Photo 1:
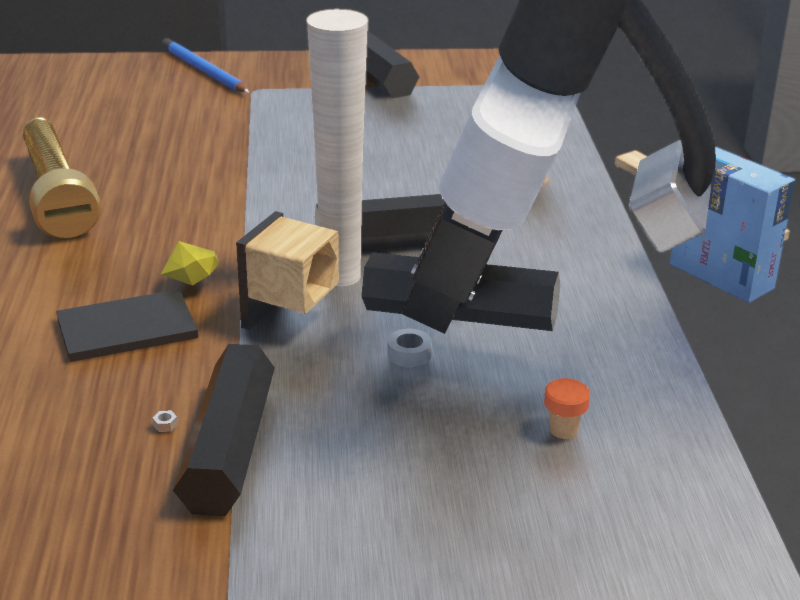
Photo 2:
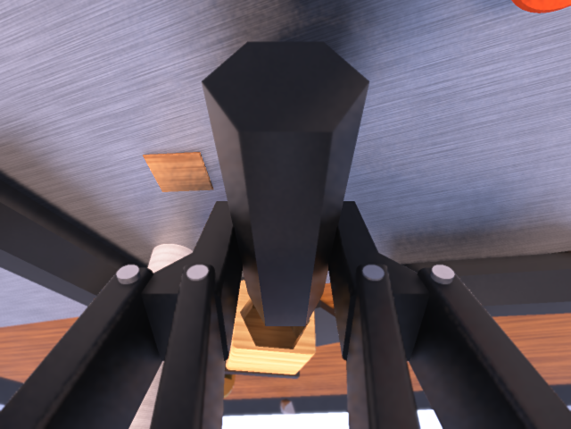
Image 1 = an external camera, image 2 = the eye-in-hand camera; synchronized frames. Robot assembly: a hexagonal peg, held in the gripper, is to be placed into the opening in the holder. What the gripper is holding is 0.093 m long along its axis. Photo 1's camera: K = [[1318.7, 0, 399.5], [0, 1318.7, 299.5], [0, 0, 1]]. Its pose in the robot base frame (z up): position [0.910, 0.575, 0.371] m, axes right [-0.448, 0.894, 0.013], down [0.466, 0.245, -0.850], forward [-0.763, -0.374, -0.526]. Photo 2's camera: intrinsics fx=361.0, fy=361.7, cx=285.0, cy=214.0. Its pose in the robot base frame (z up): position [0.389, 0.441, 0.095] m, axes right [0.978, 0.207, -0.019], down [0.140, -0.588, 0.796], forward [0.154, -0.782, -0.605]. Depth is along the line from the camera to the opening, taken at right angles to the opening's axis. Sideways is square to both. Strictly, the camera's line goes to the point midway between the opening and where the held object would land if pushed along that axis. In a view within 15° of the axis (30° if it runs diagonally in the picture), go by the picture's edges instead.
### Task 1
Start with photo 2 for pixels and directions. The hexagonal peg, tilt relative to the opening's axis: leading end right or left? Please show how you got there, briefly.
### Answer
Leading end at (285, 293)
50 mm back along its center line: (285, 220)
If it were straight, that would be at (323, 217)
The difference has a component of 31.9 px left
At about 3.69 px/mm, that's 31.9 / 3.69 = 8.6 mm
Its back end leans asin(8.6 / 50) = 10° that way, so its leading end points right
So: Right
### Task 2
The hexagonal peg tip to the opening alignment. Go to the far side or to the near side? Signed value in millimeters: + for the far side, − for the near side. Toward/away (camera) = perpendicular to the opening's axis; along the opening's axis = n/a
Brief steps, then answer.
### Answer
Photo 2: leading end at (285, 293), opening at (275, 315)
Photo 1: leading end at (369, 281), opening at (321, 272)
Let g be the gap along the axis, d the offset away from photo 2's camera, and s the offset to the right in photo 2
s ≈ -0.5 mm
In photo 2 it looks 8.9 mm out along the axis: 0.4 g + 0.92 d = 8.9
In photo 1 it looks 23.9 mm out along the axis: 0.9 g + 0.08 d - 0.42 s = 23.9
Solving: g = 26.5 mm, d = -1.8 mm
So: +1.8
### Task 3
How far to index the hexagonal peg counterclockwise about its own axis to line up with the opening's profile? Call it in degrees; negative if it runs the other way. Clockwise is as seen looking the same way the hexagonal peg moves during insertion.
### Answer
-1
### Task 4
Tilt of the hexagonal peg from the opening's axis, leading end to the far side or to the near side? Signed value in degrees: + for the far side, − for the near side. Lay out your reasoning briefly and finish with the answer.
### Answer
Leading end at (285, 293)
50 mm back along its center line: (285, 220)
If it were straight, that would be at (323, 217)
The difference has a component of 17.3 px to the near side
At about 2.88 px/mm, that's 17.3 / 2.88 = 6.0 mm
Its back end leans asin(6.0 / 50) = 7° that way, so its leading end points to the far side
So: +7
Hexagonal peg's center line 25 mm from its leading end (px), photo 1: (418, 286)
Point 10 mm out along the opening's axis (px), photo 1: (339, 277)
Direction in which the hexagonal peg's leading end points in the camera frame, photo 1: [-0.97, -0.11, 0.23]
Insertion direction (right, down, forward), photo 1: [-0.89, -0.25, 0.37]
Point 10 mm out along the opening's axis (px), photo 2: (280, 307)
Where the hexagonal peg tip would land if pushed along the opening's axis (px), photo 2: (273, 318)
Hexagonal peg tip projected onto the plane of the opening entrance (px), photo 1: (322, 268)
